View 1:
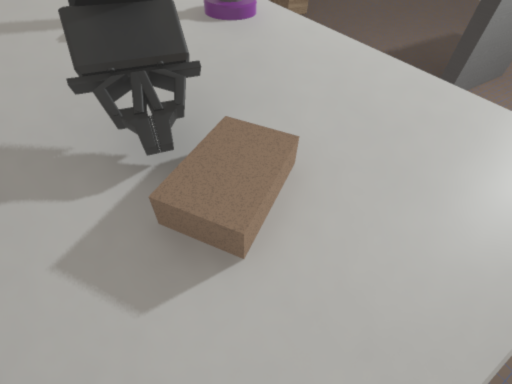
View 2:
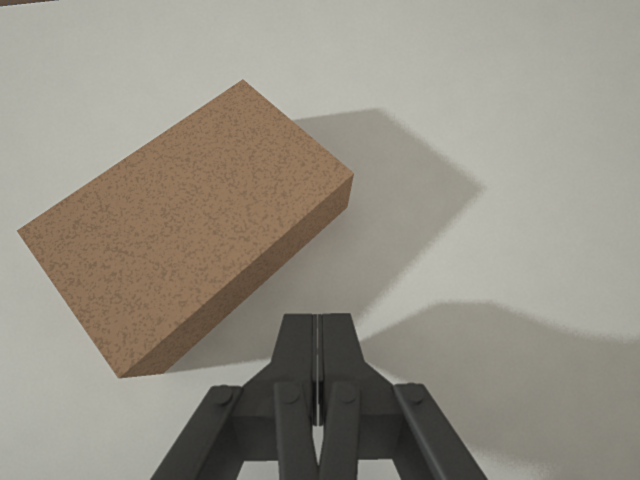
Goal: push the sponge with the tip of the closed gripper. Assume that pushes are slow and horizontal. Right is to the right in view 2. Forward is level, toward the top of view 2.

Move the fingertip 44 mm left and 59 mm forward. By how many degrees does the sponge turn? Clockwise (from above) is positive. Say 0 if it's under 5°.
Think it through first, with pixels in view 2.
The push goes from [317, 336] to [204, 178].
In view 2, it goes mostly up.
The center of mass is at [205, 217]. Projected to the push's height, it's at [202, 213].
The push's line passes right of the center of mass.
Pushing up, right of the center of mass, turns it counterclockwise.
Answer: -17

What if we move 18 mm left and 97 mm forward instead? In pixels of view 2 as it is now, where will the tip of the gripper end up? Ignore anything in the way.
[277, 101]
